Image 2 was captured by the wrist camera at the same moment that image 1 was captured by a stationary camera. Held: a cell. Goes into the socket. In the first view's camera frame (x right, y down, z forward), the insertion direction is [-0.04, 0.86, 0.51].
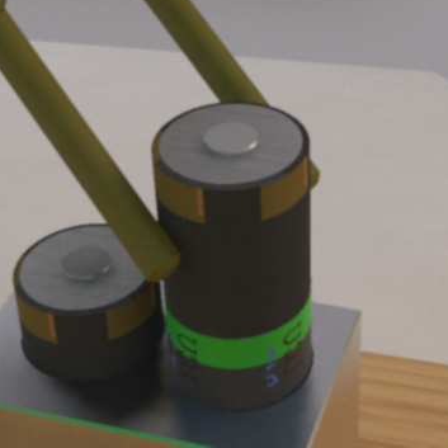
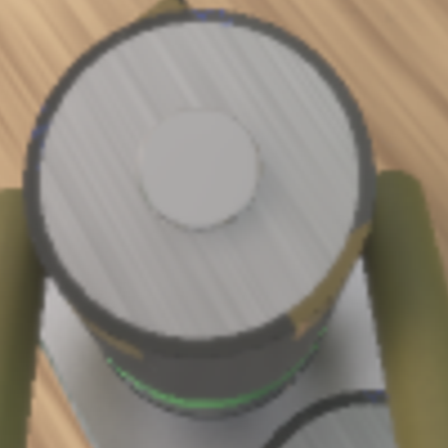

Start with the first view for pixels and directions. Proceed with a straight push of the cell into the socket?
Yes. It's lined up and straight, so slide it straight in.

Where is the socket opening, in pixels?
[241, 358]

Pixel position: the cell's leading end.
[241, 357]

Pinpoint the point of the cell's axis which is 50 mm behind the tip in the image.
[233, 184]

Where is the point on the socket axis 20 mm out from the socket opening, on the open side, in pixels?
[239, 293]

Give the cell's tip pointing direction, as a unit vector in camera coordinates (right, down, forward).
[-0.03, 0.86, 0.51]

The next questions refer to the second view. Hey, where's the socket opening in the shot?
[209, 287]

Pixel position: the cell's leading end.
[209, 288]

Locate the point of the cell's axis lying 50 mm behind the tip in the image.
[201, 199]

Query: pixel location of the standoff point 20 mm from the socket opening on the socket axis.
[206, 258]

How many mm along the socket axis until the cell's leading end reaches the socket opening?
0 mm

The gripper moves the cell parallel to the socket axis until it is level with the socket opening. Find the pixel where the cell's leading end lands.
[209, 288]

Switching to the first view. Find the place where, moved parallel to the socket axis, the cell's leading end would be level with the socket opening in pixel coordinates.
[241, 357]
